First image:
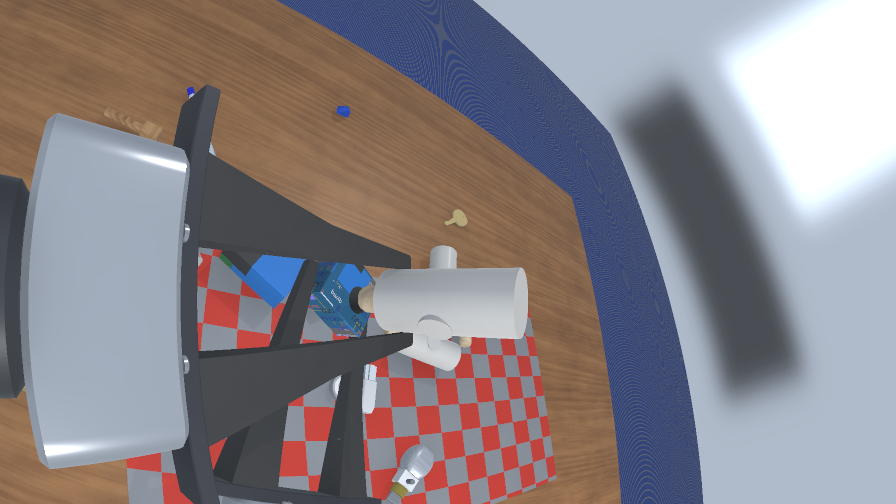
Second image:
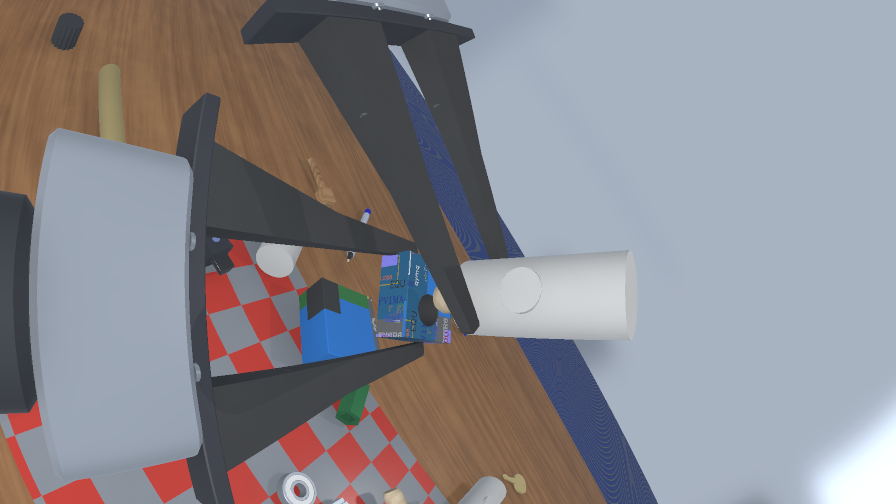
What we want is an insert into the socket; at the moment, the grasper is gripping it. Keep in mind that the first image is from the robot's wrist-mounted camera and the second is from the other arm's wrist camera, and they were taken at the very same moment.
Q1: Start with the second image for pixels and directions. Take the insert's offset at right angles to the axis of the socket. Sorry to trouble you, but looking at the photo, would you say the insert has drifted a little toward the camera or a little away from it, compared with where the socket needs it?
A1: toward
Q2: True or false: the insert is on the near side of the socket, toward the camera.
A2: True
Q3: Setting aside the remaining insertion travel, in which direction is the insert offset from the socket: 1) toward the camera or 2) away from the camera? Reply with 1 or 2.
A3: 1
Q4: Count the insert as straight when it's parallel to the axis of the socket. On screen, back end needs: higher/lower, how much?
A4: Higher, 4.9°
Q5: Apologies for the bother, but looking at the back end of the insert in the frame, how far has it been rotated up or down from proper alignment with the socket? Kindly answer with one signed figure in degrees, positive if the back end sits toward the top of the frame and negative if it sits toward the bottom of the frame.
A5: -4.9°
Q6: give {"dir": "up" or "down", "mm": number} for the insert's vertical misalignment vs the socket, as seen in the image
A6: {"dir": "up", "mm": 5.6}
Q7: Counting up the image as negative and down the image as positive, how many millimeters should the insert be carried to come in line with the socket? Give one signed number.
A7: +5.6 mm
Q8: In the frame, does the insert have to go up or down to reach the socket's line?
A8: It has to go down in the frame.
